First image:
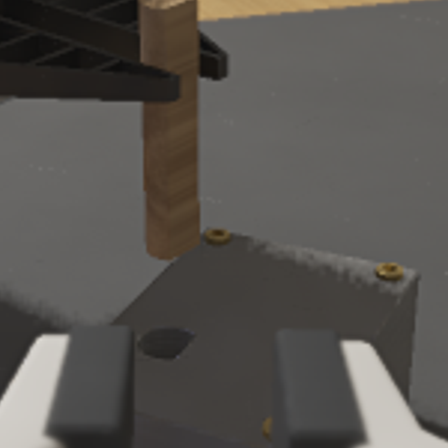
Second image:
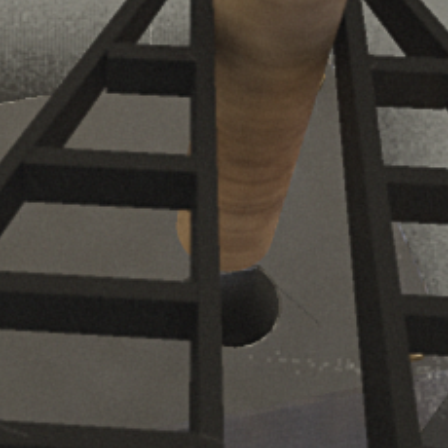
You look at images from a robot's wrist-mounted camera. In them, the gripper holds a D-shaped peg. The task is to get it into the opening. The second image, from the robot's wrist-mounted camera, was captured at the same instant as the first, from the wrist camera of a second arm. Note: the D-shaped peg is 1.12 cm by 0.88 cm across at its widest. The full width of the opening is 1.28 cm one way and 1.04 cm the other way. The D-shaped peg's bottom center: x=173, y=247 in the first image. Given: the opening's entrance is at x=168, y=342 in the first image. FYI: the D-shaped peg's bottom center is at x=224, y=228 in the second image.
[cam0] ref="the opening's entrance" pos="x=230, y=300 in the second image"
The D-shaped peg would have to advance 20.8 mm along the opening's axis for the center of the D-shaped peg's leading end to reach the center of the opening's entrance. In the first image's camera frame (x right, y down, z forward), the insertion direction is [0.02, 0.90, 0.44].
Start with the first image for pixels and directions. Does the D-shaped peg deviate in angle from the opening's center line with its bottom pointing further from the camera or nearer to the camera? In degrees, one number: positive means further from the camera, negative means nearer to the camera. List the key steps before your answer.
If it were straight, the D-shaped peg would be seen about 63° from end-on
It's seen about 62° from end-on
Its upper end leans 63 - 62 = 1° nearer to the camera, so its bottom points further from the camera
So: 1
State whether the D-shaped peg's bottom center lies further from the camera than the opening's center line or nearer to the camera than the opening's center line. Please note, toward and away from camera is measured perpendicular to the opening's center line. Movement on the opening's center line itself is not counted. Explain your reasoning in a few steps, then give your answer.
The first image: bottom at x=173, y=247, opening at x=168, y=342
The second image: bottom at x=224, y=228, opening at x=230, y=300
Let g be the gap along the axis, d the offset away from the first image's camera, and s the offset to the right in the first image
s ≈ 1.2 mm
In the first image it looks 19.1 mm out along the axis: 0.86 g + 0.52 d = 19.1
In the second image it looks 7.9 mm out along the axis: 0.44 g - 0.72 d + 0.53 s = 7.9
Solving: g = 20.7 mm, d = 2.5 mm
So: further
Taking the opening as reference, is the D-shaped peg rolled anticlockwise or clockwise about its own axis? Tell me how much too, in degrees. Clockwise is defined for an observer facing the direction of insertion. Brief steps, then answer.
Across its bottom, its midline runs from x=156, y=241 to x=189, y=254
Matched to the opening, that would run from x=153, y=243 to x=192, y=252
So it's rolled about 15° clockwise
So: clockwise, 15 degrees
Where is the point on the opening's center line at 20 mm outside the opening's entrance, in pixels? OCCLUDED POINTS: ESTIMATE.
x=167, y=257
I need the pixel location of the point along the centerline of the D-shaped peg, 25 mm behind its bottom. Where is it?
x=171, y=134
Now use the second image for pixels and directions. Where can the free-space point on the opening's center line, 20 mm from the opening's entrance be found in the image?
x=247, y=226
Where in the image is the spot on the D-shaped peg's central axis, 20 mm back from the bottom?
x=246, y=131
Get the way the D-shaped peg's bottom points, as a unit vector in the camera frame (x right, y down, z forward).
[0.01, 0.58, 0.81]
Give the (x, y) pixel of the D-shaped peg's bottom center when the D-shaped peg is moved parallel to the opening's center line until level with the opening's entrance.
x=209, y=304
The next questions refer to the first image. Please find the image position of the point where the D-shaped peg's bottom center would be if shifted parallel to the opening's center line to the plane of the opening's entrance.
x=173, y=335
